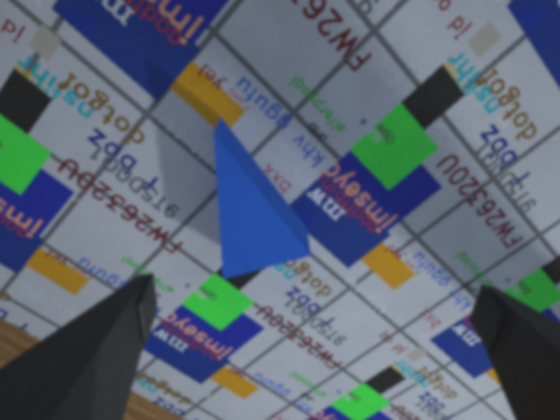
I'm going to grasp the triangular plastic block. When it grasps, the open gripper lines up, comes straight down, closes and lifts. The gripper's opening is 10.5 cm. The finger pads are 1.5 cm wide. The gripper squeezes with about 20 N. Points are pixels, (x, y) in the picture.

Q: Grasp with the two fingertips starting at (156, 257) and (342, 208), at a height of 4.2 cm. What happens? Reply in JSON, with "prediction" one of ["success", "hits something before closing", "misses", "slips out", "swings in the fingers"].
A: {"prediction": "misses"}
